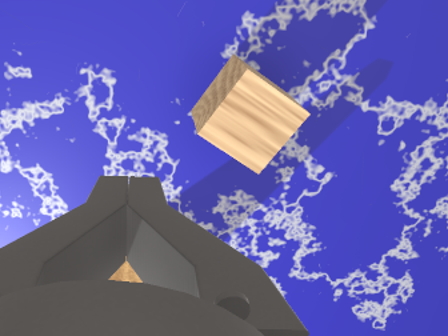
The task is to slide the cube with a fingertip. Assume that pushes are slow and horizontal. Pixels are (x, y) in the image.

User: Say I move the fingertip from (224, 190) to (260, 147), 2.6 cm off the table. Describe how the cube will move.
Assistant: It slides, and turns counterclockwise by about 25° (seen from above).
